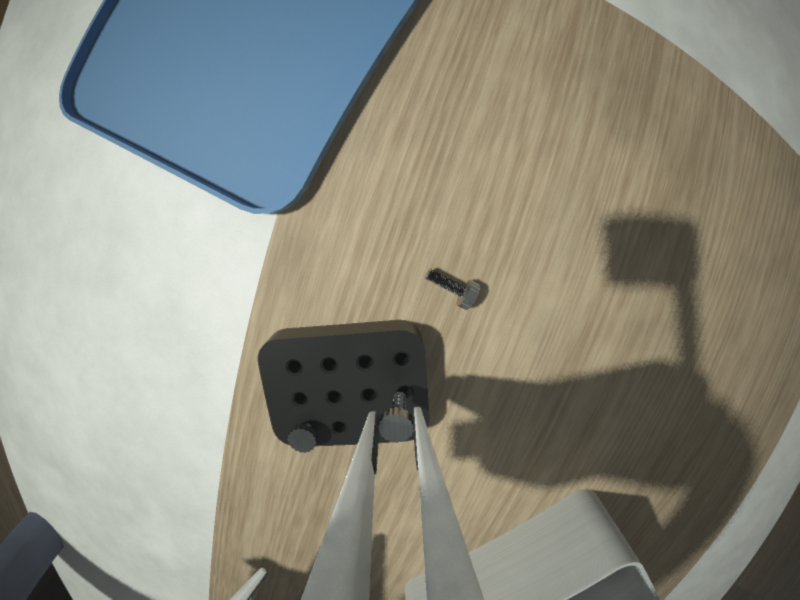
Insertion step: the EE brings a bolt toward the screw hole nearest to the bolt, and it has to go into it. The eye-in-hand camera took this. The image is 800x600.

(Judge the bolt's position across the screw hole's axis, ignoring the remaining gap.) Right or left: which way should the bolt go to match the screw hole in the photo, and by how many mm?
Right, 2.5 mm

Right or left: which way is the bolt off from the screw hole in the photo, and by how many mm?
Left, 2.5 mm

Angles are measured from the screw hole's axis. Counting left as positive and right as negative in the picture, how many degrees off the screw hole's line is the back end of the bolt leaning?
5°

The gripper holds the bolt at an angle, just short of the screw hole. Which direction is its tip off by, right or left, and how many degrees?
Right, 5 degrees

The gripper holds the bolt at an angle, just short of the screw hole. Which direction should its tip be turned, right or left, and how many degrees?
Left, 5 degrees

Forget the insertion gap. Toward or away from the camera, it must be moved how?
Away from the camera

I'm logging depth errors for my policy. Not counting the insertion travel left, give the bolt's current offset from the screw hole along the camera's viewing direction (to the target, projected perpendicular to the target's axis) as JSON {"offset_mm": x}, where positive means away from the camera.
{"offset_mm": -3.6}

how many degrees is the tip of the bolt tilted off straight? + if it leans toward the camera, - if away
+4°
